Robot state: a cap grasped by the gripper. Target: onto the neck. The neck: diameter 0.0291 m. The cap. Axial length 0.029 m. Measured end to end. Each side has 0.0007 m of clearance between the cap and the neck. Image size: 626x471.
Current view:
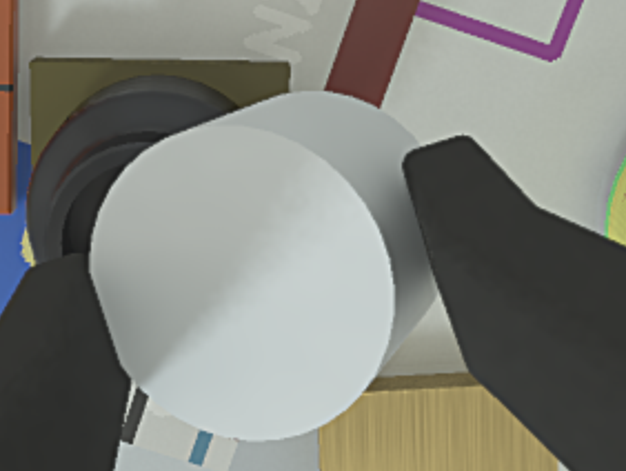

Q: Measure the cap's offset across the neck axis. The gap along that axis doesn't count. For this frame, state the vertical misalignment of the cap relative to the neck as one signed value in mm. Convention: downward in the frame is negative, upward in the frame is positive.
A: +6.6 mm
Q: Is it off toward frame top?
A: Yes
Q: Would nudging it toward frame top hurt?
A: Yes
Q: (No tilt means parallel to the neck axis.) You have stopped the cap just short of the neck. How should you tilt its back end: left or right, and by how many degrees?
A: Right, 21.9°
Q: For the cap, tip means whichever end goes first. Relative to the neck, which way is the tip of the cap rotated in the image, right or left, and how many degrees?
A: Right, 21.9 degrees
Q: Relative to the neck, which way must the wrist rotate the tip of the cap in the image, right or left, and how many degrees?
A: Left, 21.9 degrees
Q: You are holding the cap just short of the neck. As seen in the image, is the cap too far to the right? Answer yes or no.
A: Yes
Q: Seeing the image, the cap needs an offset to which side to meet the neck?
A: The left
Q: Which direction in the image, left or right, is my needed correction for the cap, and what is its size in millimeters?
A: Left, 22.7 mm
